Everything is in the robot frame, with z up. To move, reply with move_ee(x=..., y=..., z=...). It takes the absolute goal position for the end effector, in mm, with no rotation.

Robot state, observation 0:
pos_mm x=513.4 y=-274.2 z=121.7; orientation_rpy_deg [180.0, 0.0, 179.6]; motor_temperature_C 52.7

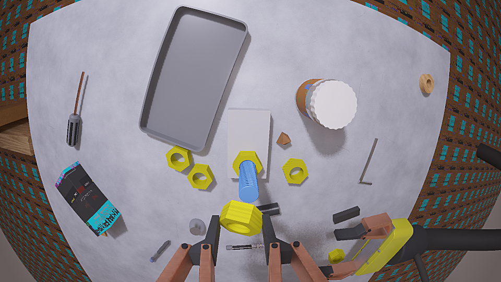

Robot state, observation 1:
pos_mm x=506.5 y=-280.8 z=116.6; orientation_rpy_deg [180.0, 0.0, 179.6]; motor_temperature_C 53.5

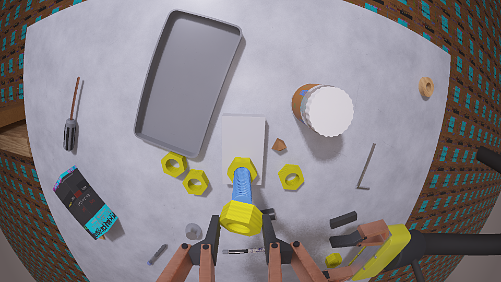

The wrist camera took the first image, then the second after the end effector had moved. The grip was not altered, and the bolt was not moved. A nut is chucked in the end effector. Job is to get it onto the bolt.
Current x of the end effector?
506.5 mm
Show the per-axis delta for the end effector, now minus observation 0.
x=-6.9 y=-6.6 z=-5.1
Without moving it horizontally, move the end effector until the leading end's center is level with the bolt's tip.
move_ee(x=506.5, y=-280.8, z=101.6)
